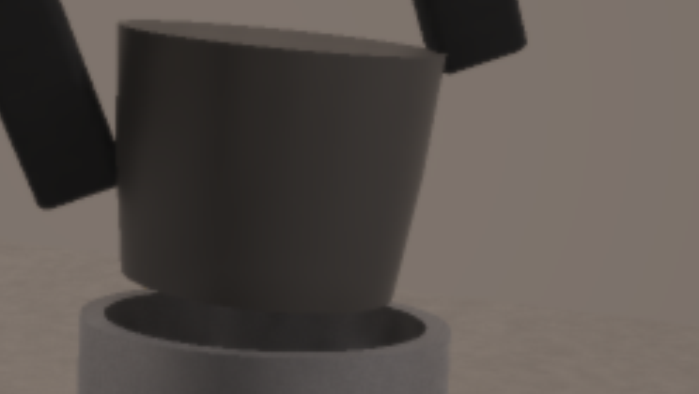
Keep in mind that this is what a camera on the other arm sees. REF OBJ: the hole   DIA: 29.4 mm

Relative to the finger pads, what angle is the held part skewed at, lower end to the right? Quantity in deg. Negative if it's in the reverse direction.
-24
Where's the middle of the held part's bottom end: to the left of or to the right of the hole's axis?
left
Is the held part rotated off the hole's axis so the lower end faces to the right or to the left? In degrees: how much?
3° left
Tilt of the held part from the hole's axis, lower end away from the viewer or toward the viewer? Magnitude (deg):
2° away
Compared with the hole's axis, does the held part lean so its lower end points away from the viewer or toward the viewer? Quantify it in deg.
2° away
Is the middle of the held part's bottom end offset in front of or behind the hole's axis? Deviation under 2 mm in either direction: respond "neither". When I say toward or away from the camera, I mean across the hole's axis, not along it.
behind
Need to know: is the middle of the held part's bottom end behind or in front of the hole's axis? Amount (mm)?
6.7 mm behind
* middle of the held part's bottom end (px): (256, 281)
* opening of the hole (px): (264, 317)
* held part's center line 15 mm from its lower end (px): (272, 125)
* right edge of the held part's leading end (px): (392, 295)
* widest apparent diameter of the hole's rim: 323 px
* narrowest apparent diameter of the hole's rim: 62 px
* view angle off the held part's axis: 79°
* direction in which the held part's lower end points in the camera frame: [-0.09, 0.99, 0.10]
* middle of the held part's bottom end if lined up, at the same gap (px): (265, 294)
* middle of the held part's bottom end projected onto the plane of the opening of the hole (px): (255, 303)
